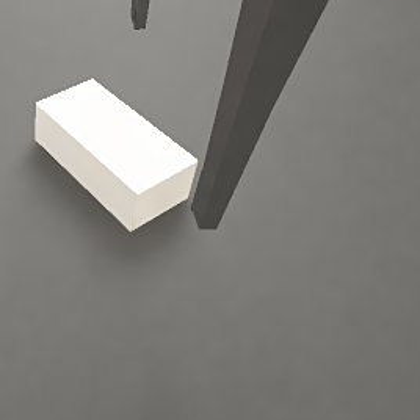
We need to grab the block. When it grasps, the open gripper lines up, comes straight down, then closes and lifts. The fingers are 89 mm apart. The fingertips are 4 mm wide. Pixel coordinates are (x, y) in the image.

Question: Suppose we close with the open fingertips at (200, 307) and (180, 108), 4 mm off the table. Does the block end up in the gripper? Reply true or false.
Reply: false
